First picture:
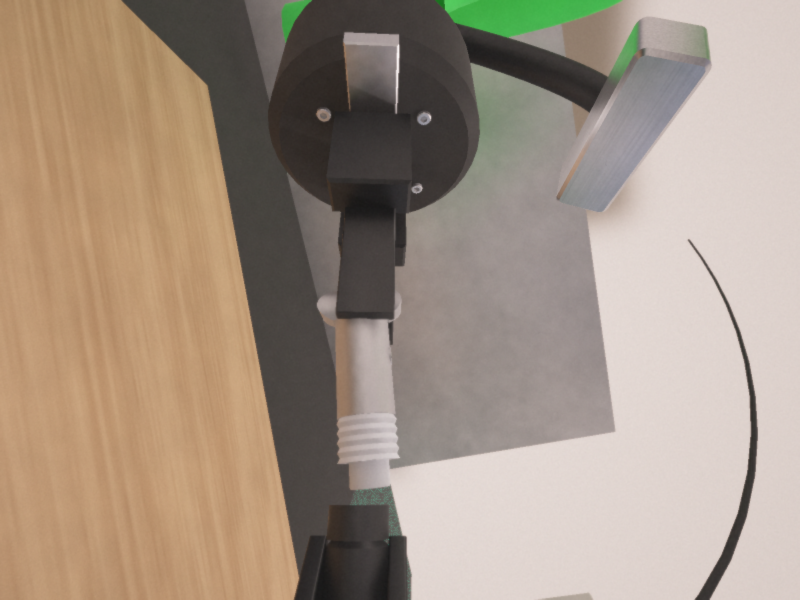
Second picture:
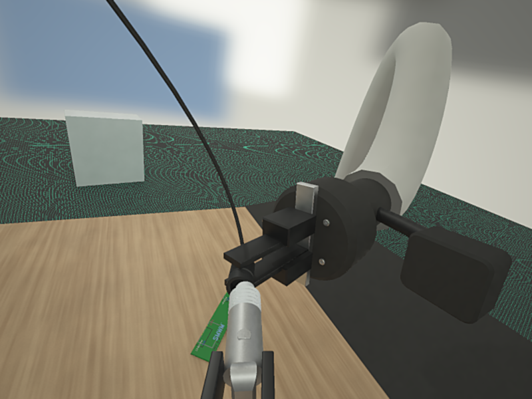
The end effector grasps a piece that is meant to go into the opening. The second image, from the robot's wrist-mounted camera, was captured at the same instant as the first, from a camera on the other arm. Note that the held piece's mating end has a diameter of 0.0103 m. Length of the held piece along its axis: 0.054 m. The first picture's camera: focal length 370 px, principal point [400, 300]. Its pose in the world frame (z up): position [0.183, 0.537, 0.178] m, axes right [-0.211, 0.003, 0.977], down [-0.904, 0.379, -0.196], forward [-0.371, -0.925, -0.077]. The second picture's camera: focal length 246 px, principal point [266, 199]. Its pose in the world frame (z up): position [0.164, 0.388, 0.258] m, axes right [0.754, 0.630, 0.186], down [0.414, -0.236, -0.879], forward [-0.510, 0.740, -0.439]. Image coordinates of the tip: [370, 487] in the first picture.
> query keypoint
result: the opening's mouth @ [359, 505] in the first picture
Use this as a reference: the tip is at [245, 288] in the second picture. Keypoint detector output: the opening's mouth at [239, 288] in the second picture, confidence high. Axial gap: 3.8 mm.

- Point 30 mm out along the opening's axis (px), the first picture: [364, 388]
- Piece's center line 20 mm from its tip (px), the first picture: [366, 406]
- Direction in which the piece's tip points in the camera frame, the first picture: [0.09, 0.91, -0.41]
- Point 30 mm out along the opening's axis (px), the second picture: [232, 332]
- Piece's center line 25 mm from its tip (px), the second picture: [244, 329]
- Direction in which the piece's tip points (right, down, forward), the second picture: [-0.07, -0.41, 0.91]
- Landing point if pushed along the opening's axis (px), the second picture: [245, 283]
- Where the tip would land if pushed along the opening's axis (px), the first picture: [369, 505]
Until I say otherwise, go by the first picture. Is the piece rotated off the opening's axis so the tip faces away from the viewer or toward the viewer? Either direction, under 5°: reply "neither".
neither
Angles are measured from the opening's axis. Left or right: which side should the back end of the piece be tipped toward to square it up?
Right
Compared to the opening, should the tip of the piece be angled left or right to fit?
Left.
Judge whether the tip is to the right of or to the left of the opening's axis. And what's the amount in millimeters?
2.6 mm right
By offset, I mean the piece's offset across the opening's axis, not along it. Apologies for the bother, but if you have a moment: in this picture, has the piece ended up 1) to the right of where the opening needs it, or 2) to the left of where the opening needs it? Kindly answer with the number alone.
1
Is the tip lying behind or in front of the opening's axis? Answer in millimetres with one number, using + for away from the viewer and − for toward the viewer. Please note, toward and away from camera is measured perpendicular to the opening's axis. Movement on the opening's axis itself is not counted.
-3.8
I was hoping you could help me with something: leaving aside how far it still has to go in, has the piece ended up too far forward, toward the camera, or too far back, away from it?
forward
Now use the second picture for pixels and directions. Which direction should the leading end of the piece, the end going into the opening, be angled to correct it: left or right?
right
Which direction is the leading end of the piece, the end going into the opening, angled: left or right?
left
